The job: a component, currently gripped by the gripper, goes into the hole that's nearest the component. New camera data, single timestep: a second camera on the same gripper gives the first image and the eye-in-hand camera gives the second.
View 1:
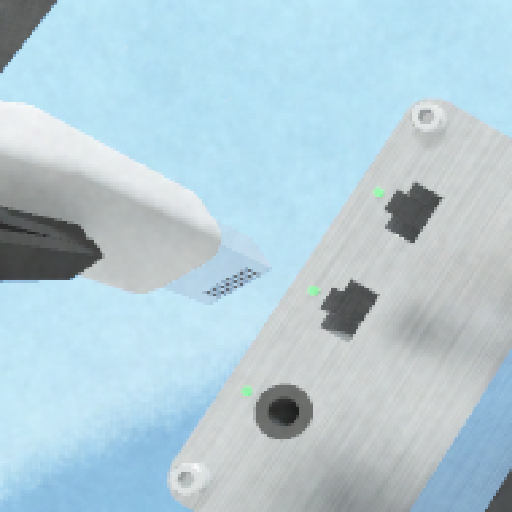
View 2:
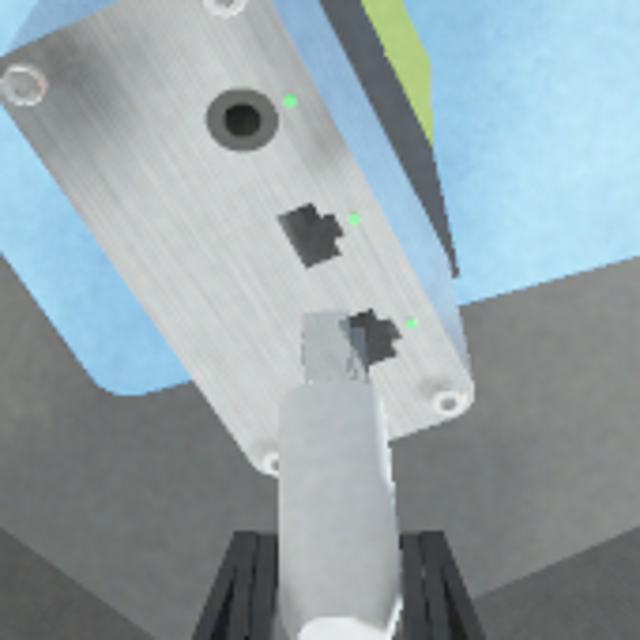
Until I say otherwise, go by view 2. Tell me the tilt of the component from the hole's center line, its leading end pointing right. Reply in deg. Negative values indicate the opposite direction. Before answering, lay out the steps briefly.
Leading end at [326, 339]
30 mm back along its center line: [336, 520]
If it were straight, that would be at [330, 506]
The difference has a component of 6.3 px right
At about 8.36 px/mm, that's 6.3 / 8.36 = 0.8 mm
Its tail end leans asin(0.8 / 30) = 2° that way, so its leading end points left
Answer: -2
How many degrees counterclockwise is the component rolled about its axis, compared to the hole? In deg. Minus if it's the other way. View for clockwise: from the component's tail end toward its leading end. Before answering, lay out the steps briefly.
Across its leading end, its midline runs from [296, 340] to [356, 338]
Matched to the hole, that would run from [299, 349] to [354, 329]
So it's rolled about 25° clockwise
Answer: -25
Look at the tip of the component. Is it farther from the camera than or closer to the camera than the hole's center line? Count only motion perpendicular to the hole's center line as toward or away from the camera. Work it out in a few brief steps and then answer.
View 2: leading end at [326, 339], hole at [309, 236]
View 1: leading end at [231, 271], hole at [349, 310]
Let g be the gap along the axis, d the offset away from view 2's camera, and s the offset to the right in view 2
s ≈ 2.6 mm
In view 2 it looks 14.9 mm out along the axis: 0.57 g + 0.82 d - 0.01 s = 14.9
In view 1 it looks 17.6 mm out along the axis: 0.54 g - 0.52 d + 0.67 s = 17.6
Solving: g = 28.1 mm, d = -1.3 mm
Answer: closer
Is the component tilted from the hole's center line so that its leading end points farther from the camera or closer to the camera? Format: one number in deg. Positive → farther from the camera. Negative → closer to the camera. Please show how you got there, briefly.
If it were straight, the component would be seen about 40° from end-on
It's seen about 45° from end-on
Its tail end leans 45 - 40 = 5° farther from the camera, so its leading end points closer to the camera
Answer: -5
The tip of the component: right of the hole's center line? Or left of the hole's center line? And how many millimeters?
2.6 mm right
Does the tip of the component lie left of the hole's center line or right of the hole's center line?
right
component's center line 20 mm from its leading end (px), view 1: [132, 229]
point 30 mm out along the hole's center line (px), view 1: [239, 277]
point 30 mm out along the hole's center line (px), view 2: [308, 355]
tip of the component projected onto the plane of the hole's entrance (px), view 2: [324, 229]
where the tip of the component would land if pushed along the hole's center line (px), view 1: [337, 304]
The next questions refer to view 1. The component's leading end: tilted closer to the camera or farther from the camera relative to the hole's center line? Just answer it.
farther
